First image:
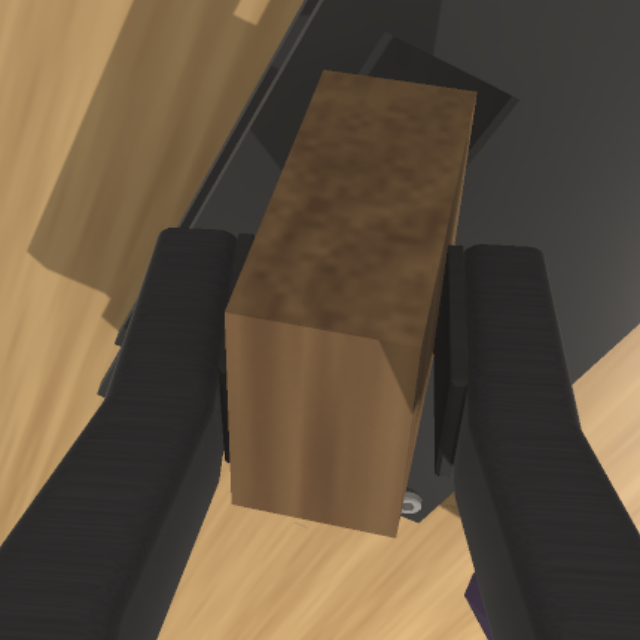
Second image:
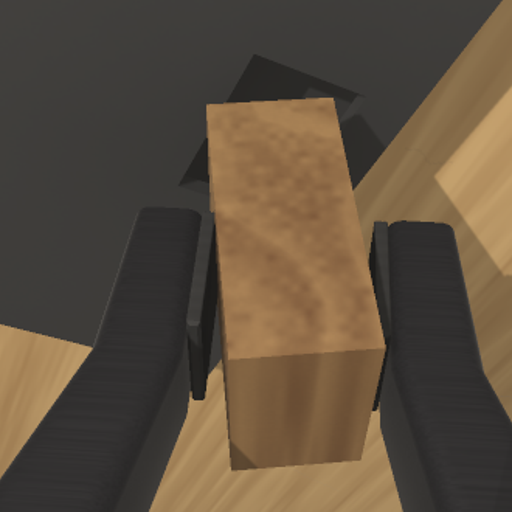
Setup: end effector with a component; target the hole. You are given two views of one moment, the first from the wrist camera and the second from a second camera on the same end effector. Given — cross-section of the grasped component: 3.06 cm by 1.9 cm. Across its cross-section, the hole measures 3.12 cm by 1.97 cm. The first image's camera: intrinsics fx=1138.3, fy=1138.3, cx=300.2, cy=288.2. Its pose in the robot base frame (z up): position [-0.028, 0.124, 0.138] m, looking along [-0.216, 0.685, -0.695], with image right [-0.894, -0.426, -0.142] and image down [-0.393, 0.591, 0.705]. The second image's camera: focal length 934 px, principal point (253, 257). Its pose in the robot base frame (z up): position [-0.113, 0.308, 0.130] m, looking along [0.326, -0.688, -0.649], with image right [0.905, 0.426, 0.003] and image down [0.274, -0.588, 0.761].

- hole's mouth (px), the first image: (393, 149)
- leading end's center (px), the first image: (390, 180)
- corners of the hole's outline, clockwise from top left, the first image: (385, 31), (520, 99), (401, 249), (280, 194)
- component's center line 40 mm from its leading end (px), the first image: (325, 403)
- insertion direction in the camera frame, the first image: [0.14, -0.70, 0.70]
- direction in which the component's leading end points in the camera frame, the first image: [0.23, -0.66, 0.71]
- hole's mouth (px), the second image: (267, 143)
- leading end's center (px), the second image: (267, 171)
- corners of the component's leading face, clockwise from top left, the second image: (206, 104), (333, 97), (319, 228), (211, 235)
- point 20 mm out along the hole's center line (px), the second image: (269, 233)
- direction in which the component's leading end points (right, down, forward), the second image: [-0.09, -0.79, 0.61]
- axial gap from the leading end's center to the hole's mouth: 6.5 mm
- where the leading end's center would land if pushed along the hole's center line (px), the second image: (267, 143)
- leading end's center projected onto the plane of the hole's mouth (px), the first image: (394, 149)
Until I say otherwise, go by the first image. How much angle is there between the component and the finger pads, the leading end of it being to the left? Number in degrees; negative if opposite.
-9
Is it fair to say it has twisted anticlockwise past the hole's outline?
Yes
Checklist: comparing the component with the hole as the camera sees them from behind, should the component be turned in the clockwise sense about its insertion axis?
Yes
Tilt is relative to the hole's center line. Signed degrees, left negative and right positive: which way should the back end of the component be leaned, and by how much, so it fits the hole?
+5°
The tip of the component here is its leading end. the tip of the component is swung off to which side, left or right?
right
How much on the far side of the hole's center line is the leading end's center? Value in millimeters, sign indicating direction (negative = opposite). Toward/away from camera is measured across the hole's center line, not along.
-0.1
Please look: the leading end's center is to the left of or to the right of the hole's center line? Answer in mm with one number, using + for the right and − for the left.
0.1
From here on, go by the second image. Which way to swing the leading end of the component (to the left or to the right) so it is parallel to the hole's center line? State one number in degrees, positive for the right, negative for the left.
5
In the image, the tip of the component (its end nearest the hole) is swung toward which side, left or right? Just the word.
left
